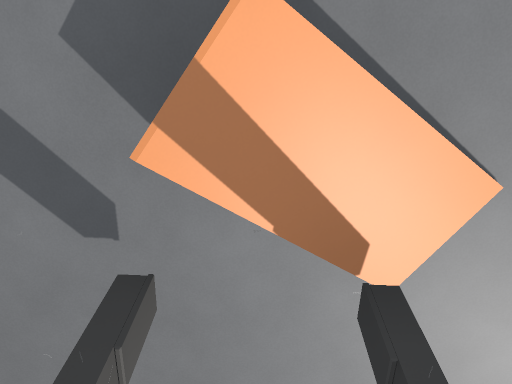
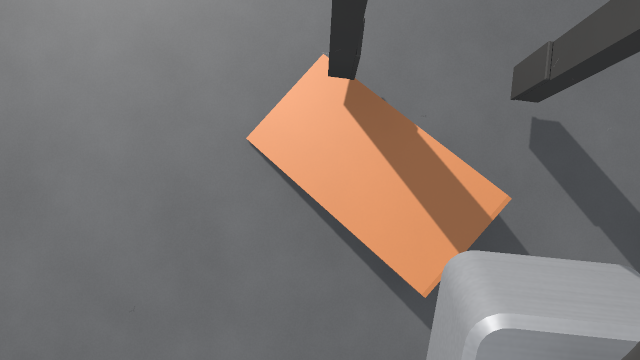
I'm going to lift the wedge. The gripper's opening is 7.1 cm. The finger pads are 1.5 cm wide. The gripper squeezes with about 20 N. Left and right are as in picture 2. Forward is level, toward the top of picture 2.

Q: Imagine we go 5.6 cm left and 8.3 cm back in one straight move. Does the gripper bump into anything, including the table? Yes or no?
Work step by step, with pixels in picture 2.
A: Path of the gripper's tip: [433, 73] to [311, 257]
Height above the table: 1.8 cm to 1.8 cm
After 3.7 cm, a finger hits the wedge at [470, 166].
Answer: Yes
